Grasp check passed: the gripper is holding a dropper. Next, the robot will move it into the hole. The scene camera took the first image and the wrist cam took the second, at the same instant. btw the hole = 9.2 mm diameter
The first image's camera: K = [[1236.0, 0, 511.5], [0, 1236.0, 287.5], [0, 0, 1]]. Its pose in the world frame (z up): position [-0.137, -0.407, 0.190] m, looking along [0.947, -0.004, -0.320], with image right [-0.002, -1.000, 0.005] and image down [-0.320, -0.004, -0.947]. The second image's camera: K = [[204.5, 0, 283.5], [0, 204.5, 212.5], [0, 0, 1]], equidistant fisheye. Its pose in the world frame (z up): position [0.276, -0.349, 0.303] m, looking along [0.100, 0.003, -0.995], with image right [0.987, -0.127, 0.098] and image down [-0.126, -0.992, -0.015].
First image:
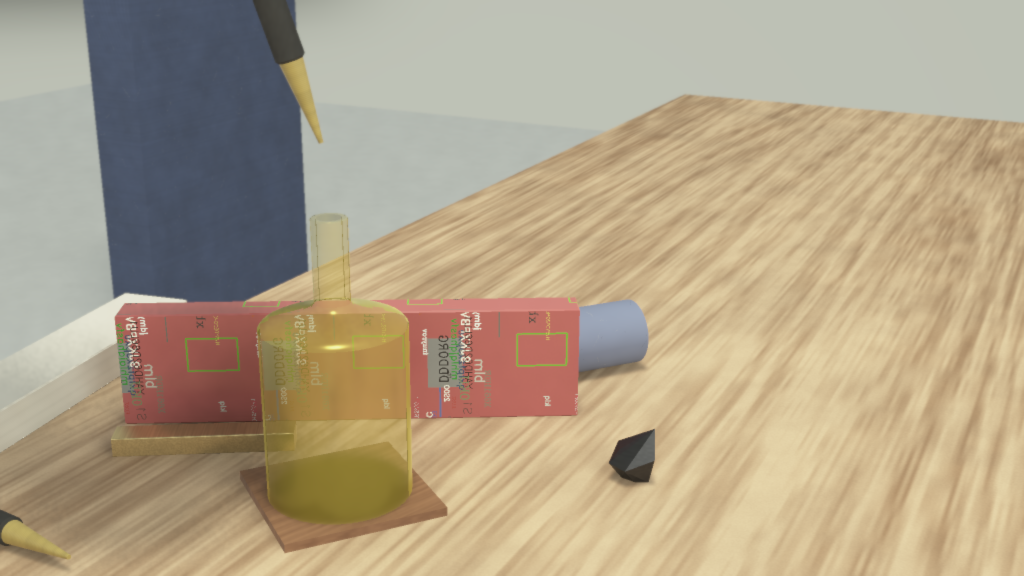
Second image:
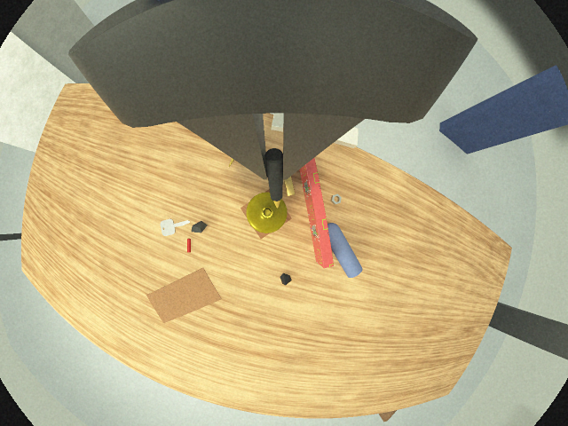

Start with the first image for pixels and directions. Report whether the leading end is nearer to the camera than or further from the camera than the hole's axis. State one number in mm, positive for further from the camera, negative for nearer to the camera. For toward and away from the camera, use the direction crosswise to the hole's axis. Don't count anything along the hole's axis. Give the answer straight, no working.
11
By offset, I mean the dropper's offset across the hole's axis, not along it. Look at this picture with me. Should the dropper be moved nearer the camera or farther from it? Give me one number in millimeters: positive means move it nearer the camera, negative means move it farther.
+11 mm
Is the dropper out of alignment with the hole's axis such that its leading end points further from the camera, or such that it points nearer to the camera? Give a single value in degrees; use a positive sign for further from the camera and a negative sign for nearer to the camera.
0
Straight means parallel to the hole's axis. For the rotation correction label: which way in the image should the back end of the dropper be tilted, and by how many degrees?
Right, 17°
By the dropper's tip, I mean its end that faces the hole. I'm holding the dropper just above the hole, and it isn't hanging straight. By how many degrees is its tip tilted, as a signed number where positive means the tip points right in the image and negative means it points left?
17°
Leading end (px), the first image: (321, 142)
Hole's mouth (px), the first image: (328, 217)
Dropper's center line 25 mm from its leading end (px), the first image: (296, 75)
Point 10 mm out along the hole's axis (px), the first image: (327, 189)
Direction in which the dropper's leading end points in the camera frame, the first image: [0.29, 0.89, 0.35]
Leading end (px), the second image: (277, 207)
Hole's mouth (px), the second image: (267, 212)
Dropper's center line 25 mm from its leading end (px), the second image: (276, 198)
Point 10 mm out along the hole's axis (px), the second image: (267, 211)
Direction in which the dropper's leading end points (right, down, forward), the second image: [-0.01, 0.30, 0.95]
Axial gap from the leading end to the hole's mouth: 24 mm
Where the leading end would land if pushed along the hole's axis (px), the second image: (275, 208)
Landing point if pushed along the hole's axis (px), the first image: (324, 209)
